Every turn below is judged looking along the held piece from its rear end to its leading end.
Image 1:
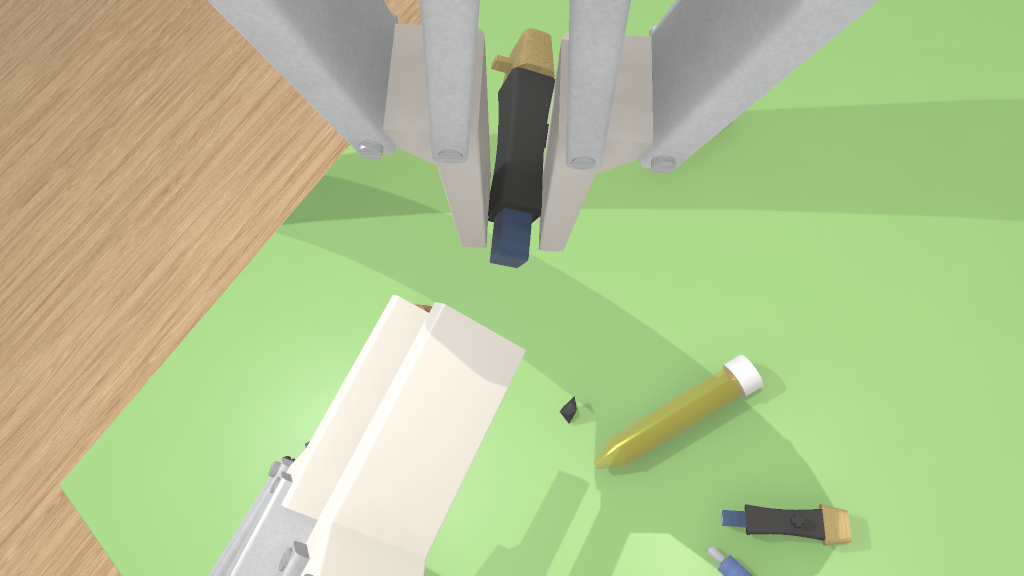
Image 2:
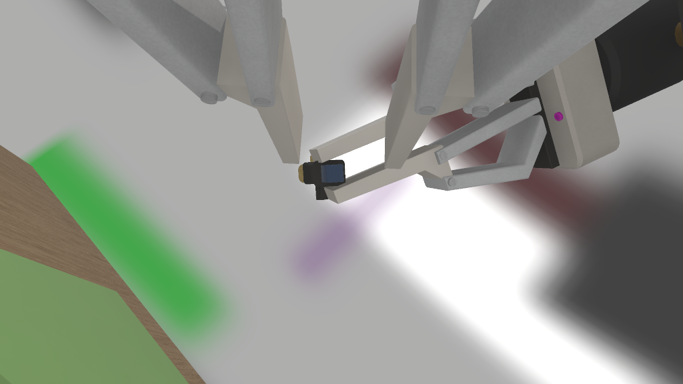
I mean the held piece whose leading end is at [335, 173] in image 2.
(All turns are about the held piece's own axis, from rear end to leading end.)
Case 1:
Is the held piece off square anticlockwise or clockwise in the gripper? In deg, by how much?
Anticlockwise, 19 degrees
